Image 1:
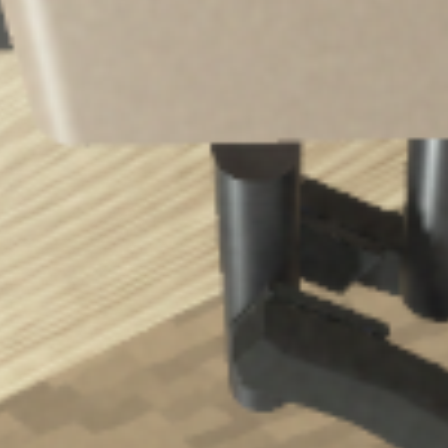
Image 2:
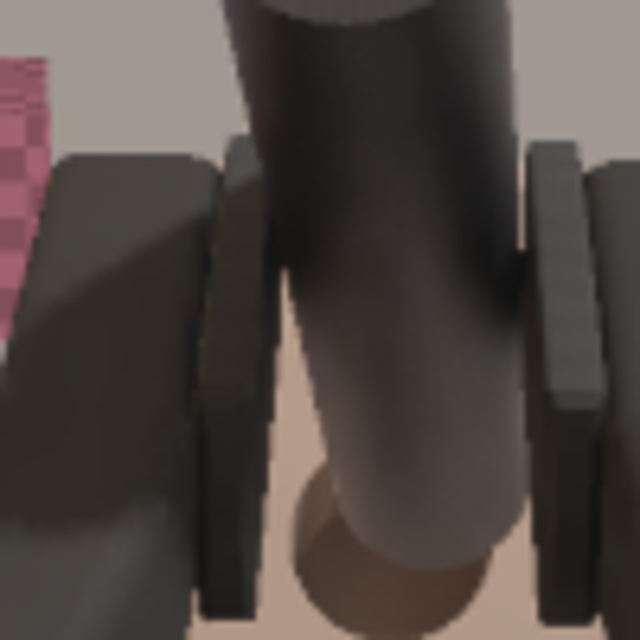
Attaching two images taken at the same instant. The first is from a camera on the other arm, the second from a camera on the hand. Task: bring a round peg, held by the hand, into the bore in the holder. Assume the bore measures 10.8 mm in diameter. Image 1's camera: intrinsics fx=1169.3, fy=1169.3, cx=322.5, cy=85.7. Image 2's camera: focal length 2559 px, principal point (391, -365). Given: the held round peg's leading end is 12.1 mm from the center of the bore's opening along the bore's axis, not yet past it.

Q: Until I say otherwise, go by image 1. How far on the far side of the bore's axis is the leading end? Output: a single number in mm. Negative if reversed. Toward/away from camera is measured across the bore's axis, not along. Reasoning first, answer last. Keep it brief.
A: Image 1: leading end at (256, 146), bore at (249, 53)
Image 2: leading end at (433, 466), bore at (391, 537)
Let g be the gap along the axis, d the offset away from image 1's camera, and s the offset to the right in image 1
s ≈ -0.1 mm
In image 1 it looks 10.4 mm out along the axis: 0.74 g - 0.67 d = 10.4
In image 2 it looks 2.0 mm across the axis (right is positive): -1.0 d - 0.09 s = 2.0
Solving: g = 12.3 mm, d = -2.0 mm
So: -2.0

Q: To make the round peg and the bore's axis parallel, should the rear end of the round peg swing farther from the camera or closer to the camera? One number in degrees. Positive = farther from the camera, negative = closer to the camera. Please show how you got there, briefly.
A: Leading end at (256, 146)
20 mm back along its center line: (259, 249)
If it were straight, that would be at (265, 257)
The difference has a component of 8.8 px farther from the camera
At about 6.47 px/mm, that's 8.8 / 6.47 = 1.4 mm
Its rear end leans asin(1.4 / 20) = 4° that way, so its leading end points closer to the camera
So: -4
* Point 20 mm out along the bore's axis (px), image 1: (259, 179)
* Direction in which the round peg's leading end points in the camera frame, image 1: [0.02, -0.67, -0.74]
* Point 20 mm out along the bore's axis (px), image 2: (391, 410)
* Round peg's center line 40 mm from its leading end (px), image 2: (378, 81)
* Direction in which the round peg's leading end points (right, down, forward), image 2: [0.06, 0.61, 0.79]
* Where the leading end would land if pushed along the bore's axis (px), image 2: (429, 539)
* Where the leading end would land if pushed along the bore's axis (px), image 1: (250, 66)
